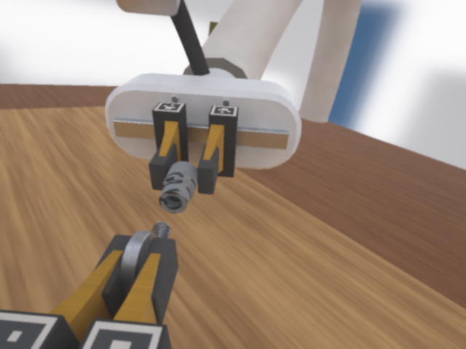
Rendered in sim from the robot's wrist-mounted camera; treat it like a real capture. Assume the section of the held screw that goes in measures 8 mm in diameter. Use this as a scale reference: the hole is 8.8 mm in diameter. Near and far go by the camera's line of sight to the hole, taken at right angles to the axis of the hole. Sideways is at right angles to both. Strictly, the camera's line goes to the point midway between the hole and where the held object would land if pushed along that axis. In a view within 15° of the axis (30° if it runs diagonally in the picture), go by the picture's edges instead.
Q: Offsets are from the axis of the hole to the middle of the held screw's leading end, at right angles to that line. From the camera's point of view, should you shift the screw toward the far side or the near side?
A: The near side

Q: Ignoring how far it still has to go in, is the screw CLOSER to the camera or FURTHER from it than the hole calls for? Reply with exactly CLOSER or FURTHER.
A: FURTHER
